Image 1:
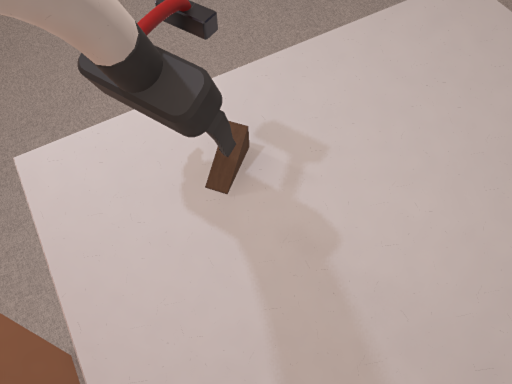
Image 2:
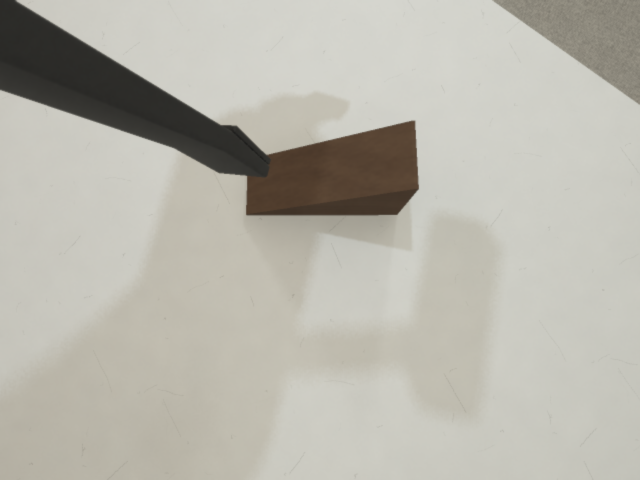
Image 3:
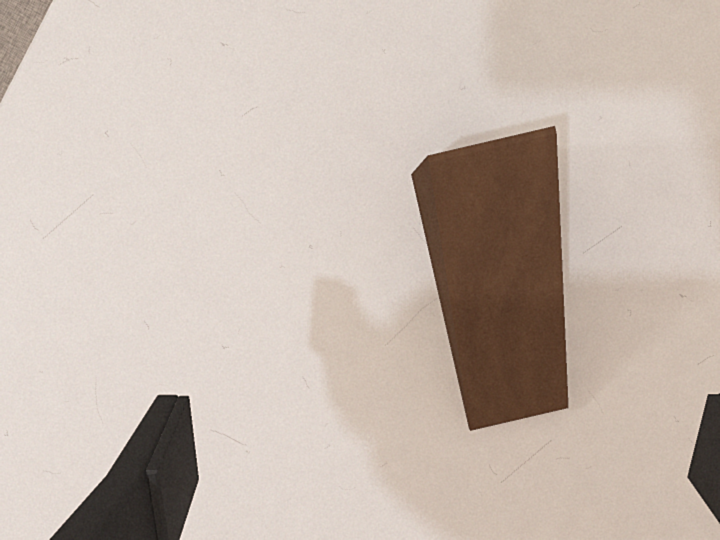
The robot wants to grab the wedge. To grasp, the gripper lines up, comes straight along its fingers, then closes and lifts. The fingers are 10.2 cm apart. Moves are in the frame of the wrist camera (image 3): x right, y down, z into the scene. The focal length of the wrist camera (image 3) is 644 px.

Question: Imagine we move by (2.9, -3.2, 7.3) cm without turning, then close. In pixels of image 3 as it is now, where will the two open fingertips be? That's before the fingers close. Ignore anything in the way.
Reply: (345, 277) and (667, 277)

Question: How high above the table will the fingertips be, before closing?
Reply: 1.4 cm

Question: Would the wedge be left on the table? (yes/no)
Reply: no

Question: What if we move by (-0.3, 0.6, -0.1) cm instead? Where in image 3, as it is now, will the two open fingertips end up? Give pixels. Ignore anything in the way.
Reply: (177, 467) and (683, 464)

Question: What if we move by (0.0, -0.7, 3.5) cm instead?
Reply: (229, 376) and (625, 374)
